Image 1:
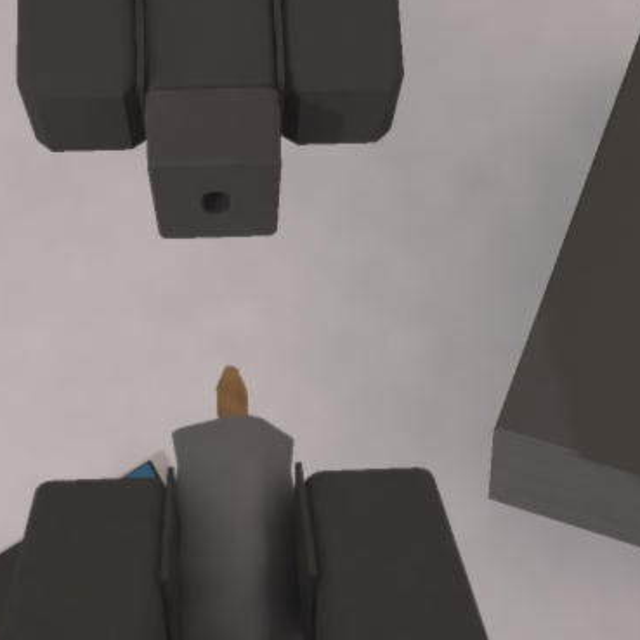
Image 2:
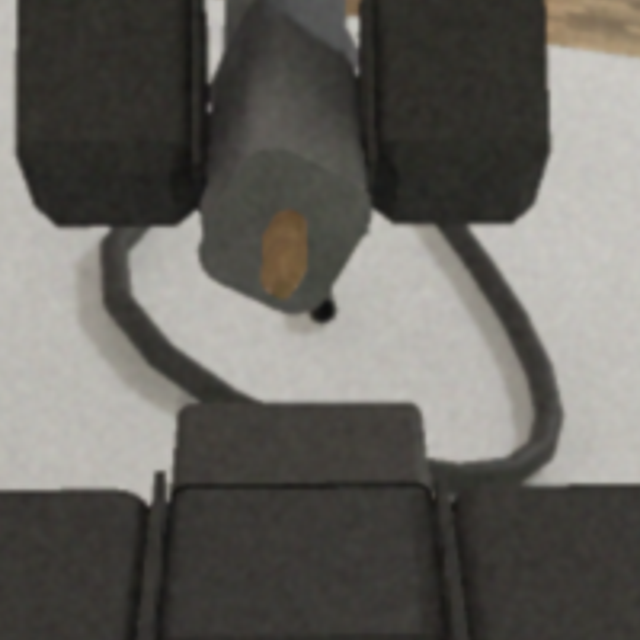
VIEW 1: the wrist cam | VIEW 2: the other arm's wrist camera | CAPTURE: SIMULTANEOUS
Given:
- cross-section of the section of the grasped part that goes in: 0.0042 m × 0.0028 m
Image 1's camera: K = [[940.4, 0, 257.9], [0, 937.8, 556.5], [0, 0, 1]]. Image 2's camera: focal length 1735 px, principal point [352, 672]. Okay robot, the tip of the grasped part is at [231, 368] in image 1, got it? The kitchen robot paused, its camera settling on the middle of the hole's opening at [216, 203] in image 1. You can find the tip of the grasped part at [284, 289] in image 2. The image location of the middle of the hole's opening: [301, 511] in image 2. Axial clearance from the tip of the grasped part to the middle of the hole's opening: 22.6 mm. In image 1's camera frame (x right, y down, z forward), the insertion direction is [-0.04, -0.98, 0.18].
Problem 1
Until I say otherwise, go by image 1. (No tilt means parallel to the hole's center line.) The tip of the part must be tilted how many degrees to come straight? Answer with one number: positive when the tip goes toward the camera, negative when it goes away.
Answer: +3°
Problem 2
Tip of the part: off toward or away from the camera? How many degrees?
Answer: Away, 3°
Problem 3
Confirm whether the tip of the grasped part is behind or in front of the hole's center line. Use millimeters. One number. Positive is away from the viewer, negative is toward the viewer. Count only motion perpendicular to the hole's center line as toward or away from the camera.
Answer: -4
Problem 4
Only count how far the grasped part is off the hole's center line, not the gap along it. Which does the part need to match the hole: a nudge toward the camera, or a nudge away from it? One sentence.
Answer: It needs a nudge away from the camera.
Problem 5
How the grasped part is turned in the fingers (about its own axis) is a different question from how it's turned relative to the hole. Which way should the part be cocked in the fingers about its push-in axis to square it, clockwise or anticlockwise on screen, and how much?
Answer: clockwise, 29°
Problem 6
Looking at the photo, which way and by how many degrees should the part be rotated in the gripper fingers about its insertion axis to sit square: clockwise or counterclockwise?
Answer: clockwise, 29°
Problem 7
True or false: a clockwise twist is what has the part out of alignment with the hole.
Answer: False
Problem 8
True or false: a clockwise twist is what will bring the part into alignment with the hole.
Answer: True
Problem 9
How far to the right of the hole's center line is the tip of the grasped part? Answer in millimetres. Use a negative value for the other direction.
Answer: +1
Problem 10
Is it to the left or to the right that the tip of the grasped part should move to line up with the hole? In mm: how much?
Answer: left, 1 mm
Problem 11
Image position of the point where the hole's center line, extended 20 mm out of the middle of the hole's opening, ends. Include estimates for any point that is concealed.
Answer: [222, 360]
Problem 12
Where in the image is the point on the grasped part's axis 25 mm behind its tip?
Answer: [240, 586]
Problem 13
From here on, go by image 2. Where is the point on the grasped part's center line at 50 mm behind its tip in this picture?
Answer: [283, 19]
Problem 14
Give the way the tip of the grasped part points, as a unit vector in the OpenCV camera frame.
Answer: [0.03, 0.67, -0.74]
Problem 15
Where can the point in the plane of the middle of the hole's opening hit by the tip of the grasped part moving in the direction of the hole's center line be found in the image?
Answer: [284, 458]
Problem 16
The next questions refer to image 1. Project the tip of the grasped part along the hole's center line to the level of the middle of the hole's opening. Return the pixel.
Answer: [224, 184]
